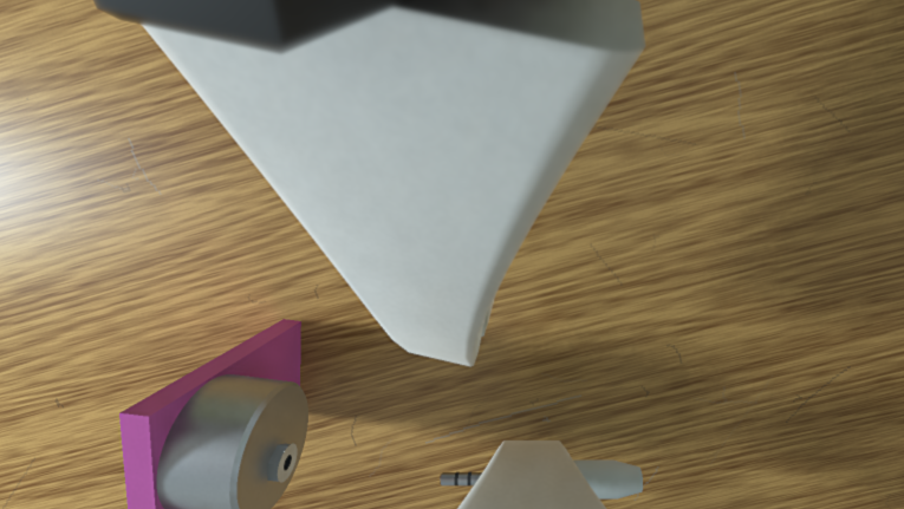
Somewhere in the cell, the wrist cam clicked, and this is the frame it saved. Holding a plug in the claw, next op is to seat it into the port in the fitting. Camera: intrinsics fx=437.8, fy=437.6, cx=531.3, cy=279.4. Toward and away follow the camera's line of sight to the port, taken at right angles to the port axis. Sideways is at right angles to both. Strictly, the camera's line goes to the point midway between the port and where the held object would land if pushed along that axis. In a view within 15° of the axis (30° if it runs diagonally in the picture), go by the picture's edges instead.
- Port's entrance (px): [287, 462]
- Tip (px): [440, 479]
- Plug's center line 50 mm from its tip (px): [620, 479]
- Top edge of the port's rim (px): [290, 454]
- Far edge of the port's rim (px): [290, 463]
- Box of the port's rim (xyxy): [283, 454, 291, 470]
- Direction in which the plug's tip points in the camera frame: [-1.00, 0.00, 0.00]
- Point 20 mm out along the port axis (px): [361, 471]
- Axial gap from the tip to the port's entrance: 41.1 mm
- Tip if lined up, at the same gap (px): [439, 480]
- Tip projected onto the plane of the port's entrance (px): [291, 461]

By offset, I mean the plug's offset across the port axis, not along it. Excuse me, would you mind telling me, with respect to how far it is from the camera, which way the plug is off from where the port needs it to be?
Too far from the camera

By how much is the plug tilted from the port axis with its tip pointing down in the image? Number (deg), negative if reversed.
+6.0

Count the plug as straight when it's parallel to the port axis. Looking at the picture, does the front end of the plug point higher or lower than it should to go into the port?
lower

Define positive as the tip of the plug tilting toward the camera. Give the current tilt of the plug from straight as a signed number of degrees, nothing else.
-4.7

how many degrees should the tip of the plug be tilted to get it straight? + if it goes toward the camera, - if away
+4.7°
